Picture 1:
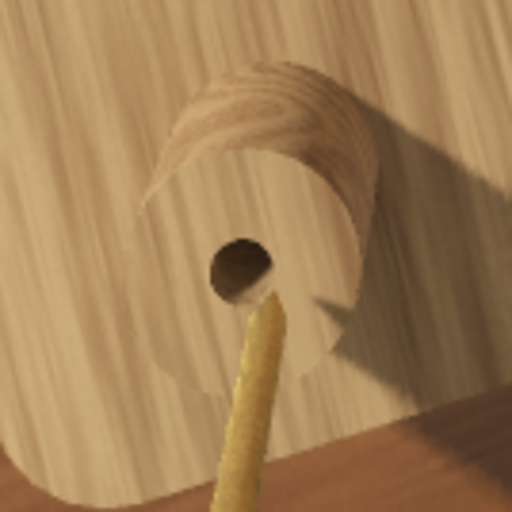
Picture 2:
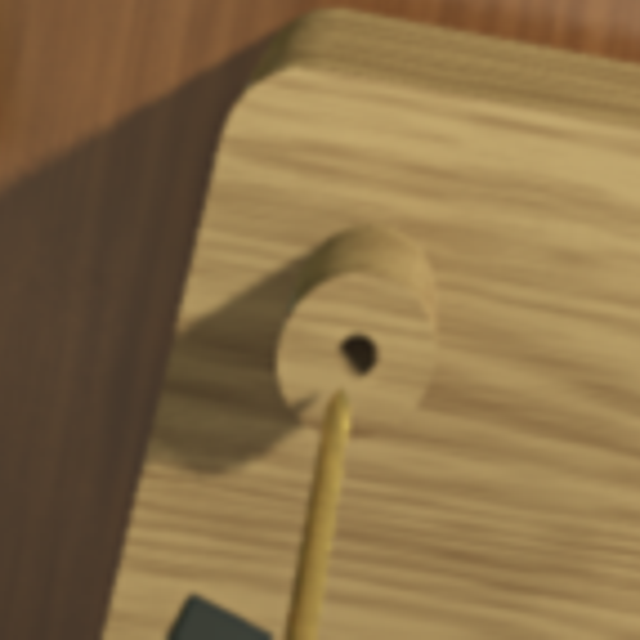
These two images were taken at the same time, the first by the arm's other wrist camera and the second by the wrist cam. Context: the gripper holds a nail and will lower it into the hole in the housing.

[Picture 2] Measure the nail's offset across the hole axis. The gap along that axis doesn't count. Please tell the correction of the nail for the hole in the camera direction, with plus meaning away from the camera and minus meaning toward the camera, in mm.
-2.3 mm

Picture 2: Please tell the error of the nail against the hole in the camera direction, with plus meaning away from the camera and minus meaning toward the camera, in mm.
+2.3 mm

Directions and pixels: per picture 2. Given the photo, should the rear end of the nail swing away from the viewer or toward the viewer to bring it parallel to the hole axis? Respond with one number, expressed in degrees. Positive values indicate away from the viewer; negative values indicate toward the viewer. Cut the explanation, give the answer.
-3
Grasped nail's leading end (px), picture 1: (274, 292)
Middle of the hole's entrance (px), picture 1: (241, 272)
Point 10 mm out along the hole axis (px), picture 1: (216, 358)
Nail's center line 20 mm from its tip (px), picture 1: (239, 482)
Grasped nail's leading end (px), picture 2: (341, 388)
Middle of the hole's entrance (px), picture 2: (357, 355)
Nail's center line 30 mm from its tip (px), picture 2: (308, 591)
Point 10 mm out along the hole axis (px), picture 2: (350, 403)
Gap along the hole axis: 2.2 mm
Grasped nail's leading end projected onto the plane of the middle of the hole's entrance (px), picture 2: (343, 378)
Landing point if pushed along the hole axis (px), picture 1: (278, 274)

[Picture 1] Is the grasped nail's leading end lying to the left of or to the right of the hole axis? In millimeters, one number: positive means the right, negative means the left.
2.5

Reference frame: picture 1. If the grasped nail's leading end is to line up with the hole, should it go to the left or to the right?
Left
